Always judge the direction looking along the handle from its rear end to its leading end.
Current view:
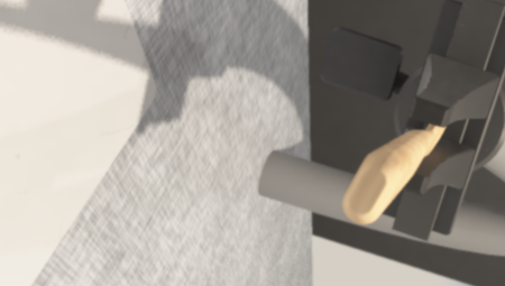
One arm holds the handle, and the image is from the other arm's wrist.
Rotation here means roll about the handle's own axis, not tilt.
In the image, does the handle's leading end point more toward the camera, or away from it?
toward

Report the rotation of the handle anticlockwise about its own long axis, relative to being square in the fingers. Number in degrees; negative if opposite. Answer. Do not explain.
13

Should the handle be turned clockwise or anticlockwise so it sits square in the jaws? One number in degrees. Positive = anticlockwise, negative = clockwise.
-13
